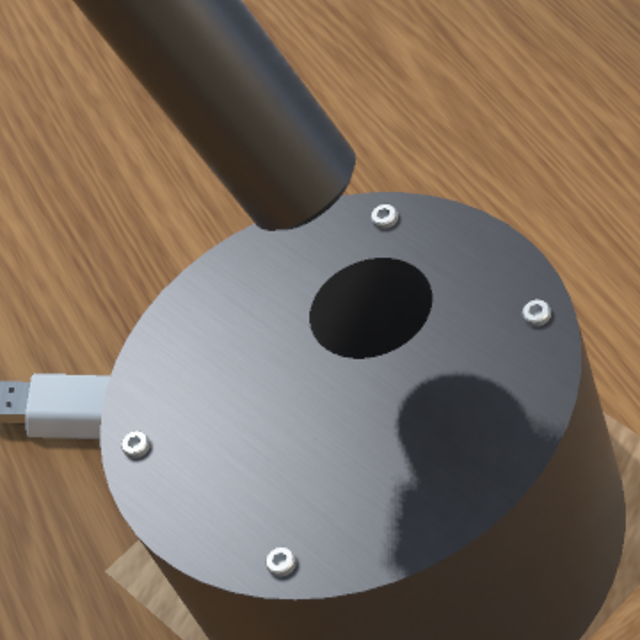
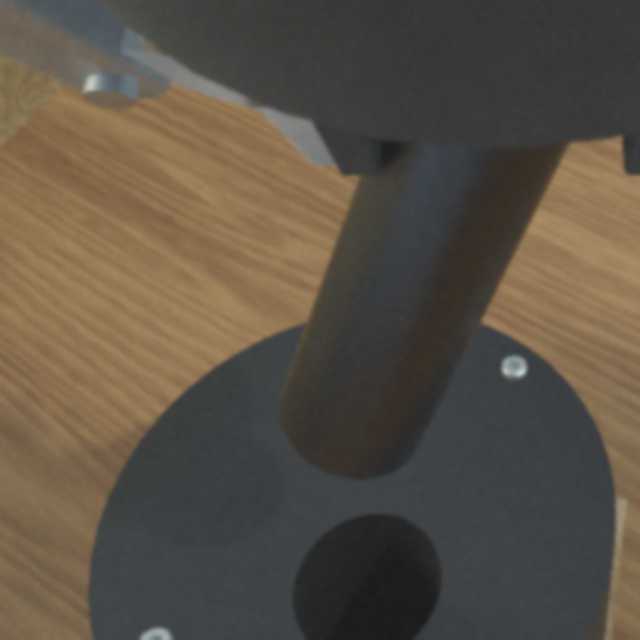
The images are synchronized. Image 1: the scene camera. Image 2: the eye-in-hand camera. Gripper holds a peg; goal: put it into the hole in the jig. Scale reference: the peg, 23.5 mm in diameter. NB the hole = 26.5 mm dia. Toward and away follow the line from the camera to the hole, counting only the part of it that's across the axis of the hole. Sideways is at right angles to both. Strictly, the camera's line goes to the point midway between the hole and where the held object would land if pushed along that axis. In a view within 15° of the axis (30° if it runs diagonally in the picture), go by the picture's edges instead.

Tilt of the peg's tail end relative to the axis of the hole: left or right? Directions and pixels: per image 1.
left
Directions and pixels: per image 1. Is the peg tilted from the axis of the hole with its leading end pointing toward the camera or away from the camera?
toward
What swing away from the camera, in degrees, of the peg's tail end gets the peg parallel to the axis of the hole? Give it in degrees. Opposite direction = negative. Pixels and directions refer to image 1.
-16.5
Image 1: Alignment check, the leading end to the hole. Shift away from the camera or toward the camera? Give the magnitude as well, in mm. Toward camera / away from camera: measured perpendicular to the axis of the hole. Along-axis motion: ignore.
2.0 mm away
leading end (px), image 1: (309, 193)
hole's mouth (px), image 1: (370, 307)
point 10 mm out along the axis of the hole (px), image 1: (358, 277)
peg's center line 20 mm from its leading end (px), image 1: (249, 116)
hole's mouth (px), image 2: (368, 582)
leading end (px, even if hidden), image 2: (350, 419)
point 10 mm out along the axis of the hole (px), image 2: (363, 548)
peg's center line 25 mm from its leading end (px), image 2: (397, 310)
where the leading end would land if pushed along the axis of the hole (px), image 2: (370, 565)
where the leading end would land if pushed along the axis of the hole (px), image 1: (362, 318)
